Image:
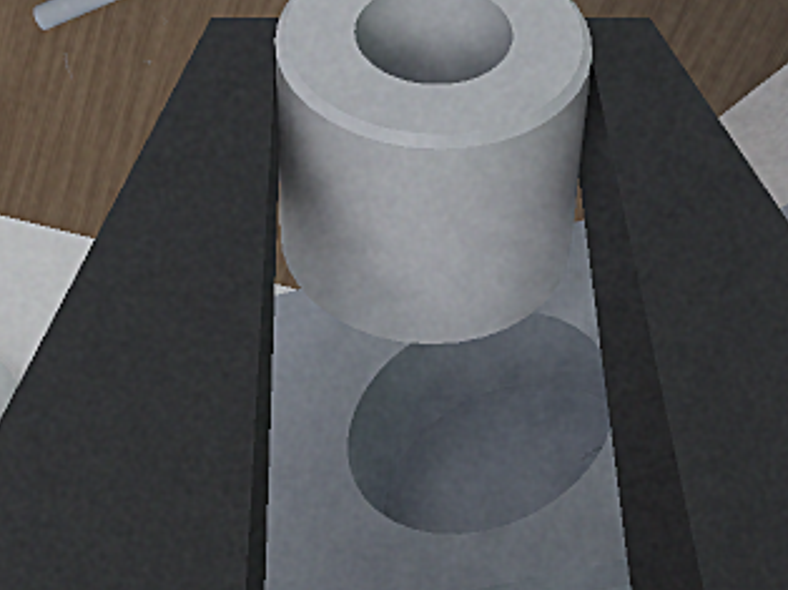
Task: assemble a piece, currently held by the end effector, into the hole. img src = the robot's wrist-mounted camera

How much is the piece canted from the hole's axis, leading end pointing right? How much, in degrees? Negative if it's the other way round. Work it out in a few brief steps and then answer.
Leading end at (425, 230)
20 mm back along its center line: (432, 44)
If it were straight, that would be at (344, 43)
The difference has a component of 79.7 px right
At about 13.17 px/mm, that's 79.7 / 13.17 = 6.1 mm
Its rear end leans asin(6.1 / 20) = 18° that way, so its leading end points left
=> -18
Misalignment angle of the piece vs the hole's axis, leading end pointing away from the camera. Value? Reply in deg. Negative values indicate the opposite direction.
9
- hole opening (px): (479, 415)
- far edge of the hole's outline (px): (440, 326)
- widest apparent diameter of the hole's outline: 279 px
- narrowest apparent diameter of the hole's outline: 207 px
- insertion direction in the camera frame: [0.33, 0.80, 0.50]
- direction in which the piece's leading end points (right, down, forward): [0.00, 0.80, 0.60]
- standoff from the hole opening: 21.2 mm
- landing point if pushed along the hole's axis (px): (499, 402)
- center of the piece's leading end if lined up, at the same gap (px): (403, 244)
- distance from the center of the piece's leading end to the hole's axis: 2.1 mm
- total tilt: 20°
